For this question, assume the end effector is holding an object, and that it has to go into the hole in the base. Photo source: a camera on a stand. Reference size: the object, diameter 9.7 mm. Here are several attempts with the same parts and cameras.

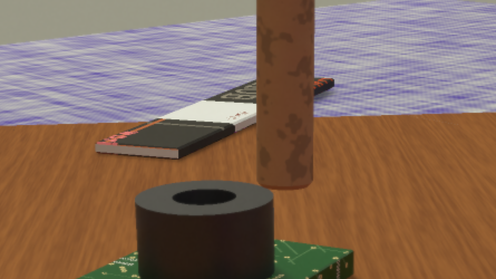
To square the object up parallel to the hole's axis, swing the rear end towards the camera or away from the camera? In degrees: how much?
towards, 3°
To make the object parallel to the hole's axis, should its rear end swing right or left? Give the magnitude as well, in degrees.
left, 1°
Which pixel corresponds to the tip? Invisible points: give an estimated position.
[284, 185]
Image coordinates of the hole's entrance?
[204, 196]
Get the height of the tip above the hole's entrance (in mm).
6.5 mm

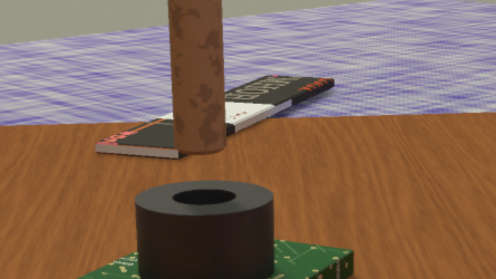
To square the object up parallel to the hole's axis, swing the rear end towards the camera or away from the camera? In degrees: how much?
0°
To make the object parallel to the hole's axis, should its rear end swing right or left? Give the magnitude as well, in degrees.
0°
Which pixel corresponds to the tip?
[200, 150]
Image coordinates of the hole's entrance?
[204, 196]
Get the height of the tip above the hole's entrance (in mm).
8.8 mm

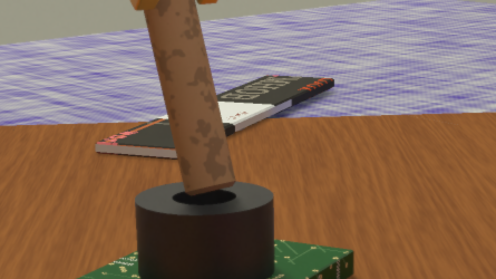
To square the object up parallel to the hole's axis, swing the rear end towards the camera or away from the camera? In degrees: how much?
towards, 15°
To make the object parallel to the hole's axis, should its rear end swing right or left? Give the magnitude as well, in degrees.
right, 11°
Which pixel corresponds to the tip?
[211, 191]
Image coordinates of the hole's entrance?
[204, 196]
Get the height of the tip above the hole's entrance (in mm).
1.4 mm
